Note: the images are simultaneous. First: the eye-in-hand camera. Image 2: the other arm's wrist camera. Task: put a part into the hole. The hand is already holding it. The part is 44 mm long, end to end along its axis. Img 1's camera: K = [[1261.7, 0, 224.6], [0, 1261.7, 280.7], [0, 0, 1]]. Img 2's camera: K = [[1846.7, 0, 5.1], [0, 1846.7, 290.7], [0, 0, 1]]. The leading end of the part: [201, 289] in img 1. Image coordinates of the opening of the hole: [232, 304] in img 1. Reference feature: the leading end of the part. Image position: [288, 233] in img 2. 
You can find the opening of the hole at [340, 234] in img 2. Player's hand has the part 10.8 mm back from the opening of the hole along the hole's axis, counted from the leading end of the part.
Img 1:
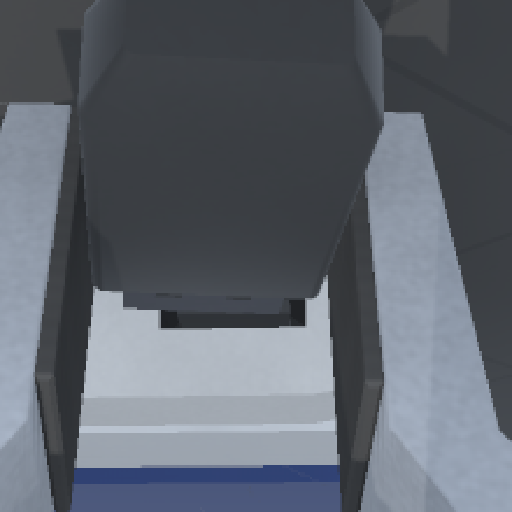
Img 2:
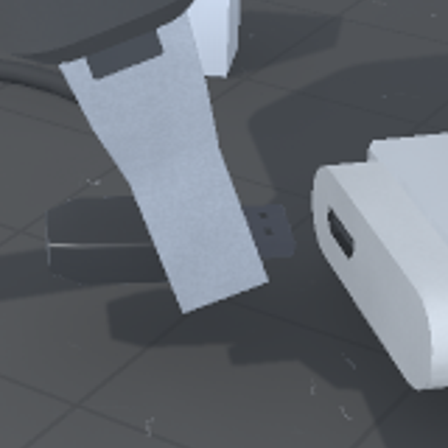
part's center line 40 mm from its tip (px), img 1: [234, 53]
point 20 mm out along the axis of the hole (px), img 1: [216, 221]
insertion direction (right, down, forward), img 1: [0.07, 0.37, 0.93]
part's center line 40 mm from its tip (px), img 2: [70, 240]
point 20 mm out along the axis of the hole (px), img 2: [236, 245]
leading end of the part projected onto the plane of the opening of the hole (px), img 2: [345, 227]
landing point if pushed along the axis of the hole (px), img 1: [211, 329]
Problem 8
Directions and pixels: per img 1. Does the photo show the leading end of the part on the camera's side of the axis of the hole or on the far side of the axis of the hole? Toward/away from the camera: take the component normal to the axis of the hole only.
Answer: camera's side
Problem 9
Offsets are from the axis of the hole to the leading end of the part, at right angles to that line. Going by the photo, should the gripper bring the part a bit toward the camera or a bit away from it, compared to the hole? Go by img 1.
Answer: A bit away from the camera, 2.1 mm.
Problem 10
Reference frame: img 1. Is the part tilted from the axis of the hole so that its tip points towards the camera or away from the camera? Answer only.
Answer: away
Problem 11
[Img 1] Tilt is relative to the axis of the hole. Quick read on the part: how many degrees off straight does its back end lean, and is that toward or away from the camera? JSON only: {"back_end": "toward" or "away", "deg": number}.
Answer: {"back_end": "toward", "deg": 2}
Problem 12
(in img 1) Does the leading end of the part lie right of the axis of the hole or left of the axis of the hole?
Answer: left
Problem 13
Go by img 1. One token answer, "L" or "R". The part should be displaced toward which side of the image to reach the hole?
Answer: R
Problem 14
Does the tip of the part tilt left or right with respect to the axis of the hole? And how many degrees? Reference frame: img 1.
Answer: left, 8 deg
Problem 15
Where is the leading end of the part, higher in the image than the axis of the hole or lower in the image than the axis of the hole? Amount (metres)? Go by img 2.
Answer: higher, 0.0012 m
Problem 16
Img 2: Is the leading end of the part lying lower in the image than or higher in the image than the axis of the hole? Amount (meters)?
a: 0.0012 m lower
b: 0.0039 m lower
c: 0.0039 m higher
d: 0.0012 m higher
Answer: d
